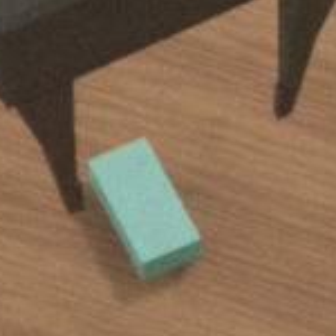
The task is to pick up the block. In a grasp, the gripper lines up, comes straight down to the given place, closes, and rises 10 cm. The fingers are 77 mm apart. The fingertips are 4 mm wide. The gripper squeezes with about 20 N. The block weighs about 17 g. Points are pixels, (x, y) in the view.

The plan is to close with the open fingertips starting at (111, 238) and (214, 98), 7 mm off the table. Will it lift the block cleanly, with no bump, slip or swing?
Yes.
